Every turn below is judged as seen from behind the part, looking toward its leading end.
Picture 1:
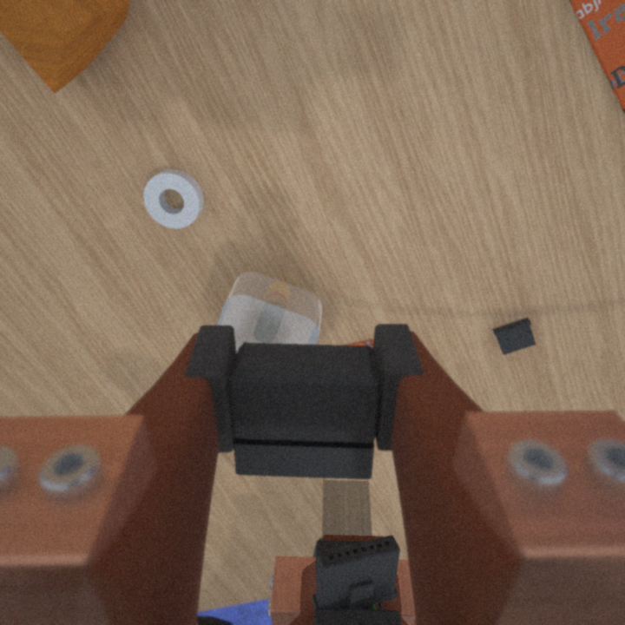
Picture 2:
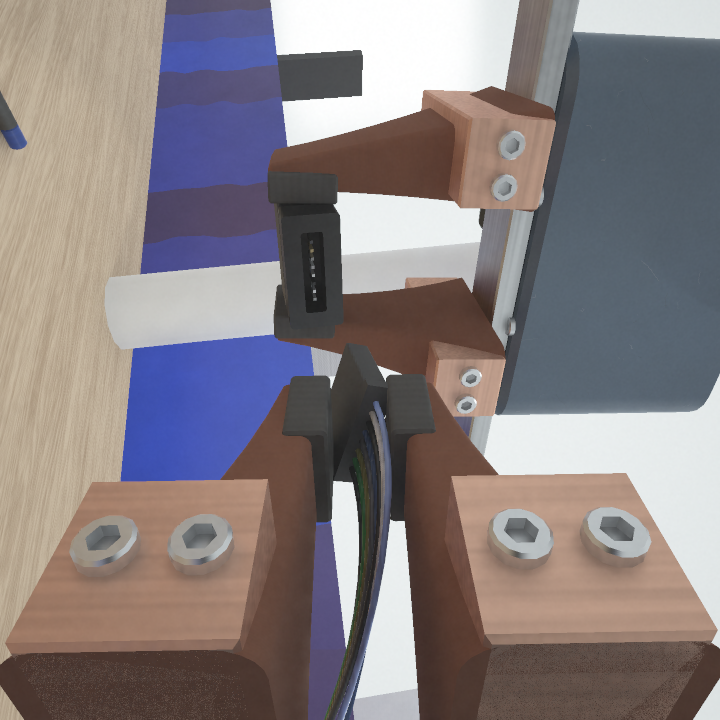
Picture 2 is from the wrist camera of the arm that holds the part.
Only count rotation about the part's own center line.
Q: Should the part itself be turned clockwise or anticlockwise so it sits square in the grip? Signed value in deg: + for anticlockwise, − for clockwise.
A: +18
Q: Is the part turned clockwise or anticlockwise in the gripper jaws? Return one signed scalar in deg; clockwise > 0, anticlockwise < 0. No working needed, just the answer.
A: +18
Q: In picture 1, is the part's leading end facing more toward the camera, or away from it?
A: toward
